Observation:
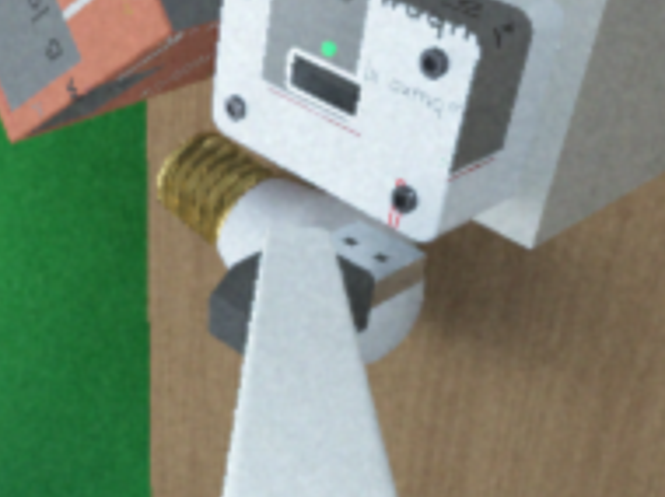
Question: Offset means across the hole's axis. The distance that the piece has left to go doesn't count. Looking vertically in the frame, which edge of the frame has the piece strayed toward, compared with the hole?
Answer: The bottom edge
